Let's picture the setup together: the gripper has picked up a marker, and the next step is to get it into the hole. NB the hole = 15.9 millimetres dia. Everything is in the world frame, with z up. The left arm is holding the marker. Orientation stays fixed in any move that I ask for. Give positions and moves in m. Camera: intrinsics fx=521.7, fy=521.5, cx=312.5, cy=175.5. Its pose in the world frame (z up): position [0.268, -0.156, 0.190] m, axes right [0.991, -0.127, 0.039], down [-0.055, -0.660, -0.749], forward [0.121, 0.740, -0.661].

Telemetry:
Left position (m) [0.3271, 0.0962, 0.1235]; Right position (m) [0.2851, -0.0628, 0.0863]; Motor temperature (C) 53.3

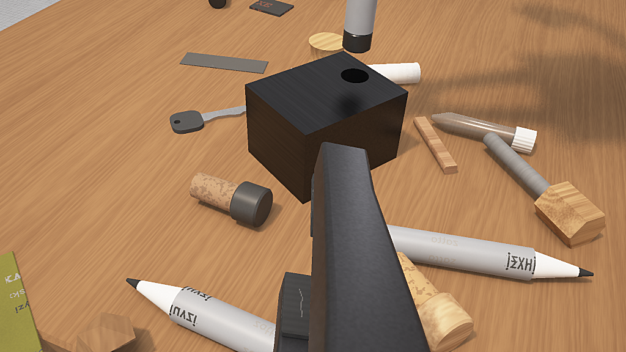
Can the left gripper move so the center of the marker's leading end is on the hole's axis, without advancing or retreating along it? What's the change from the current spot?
[0.0008, -0.0004, 0.0000]
